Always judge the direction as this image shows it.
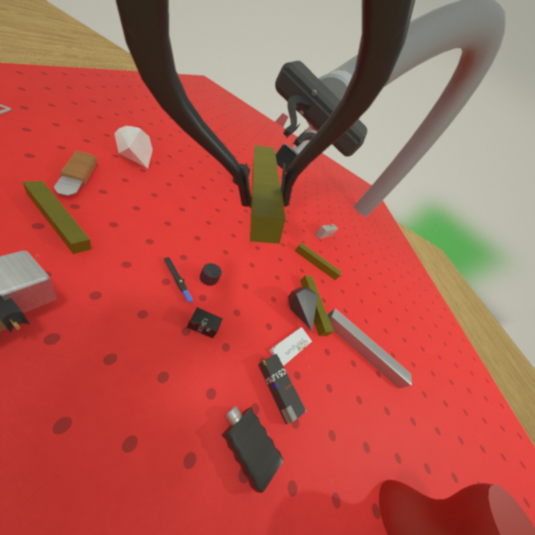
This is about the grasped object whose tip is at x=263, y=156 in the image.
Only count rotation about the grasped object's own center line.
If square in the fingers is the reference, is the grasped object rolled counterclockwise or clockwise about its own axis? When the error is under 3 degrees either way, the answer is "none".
clockwise
